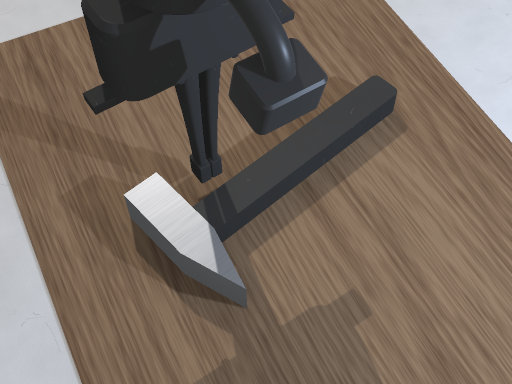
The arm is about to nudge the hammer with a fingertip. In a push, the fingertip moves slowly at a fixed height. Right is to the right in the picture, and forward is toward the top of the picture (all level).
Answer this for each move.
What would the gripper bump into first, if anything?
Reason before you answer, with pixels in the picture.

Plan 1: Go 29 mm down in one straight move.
Path of the gripper's tip: (207, 171) to (209, 196)
Height above the table: 14 mm to -15 mm
After 15 mm, a finger hits the table at (212, 190).
Answer: The table
